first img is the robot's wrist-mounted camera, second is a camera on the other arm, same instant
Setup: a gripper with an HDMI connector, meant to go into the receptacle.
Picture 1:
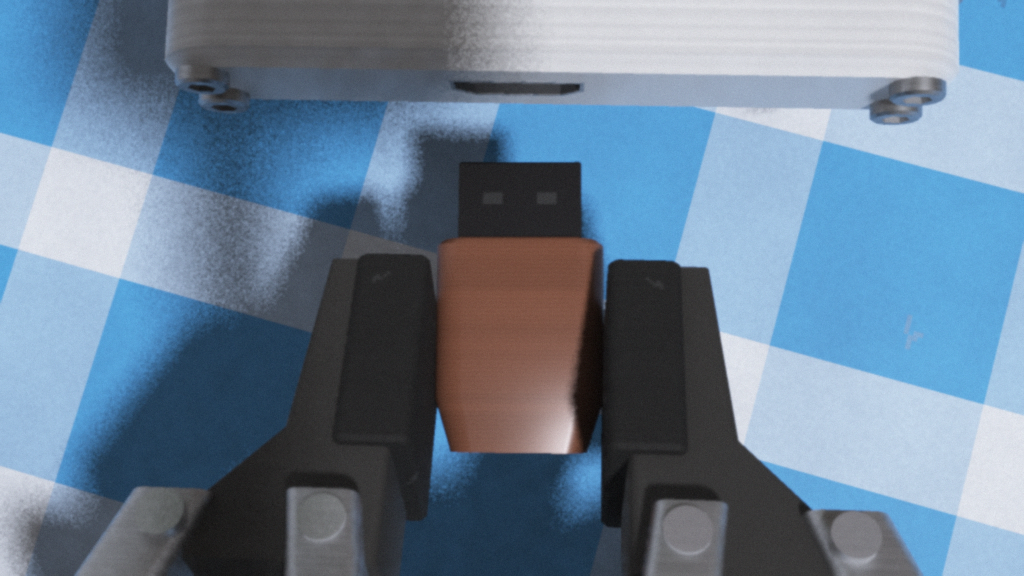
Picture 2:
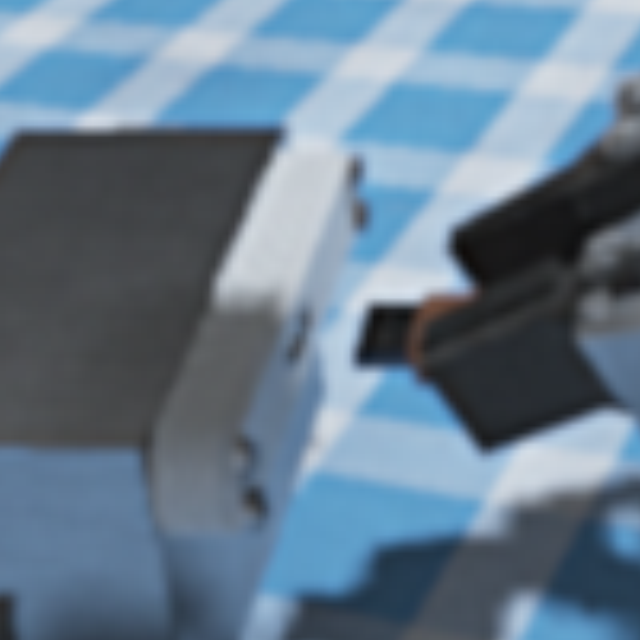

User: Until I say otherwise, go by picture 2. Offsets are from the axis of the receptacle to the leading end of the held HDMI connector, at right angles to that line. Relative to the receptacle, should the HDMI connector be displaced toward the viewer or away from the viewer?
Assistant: Toward the viewer

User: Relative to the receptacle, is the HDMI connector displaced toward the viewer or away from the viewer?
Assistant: Away from the viewer
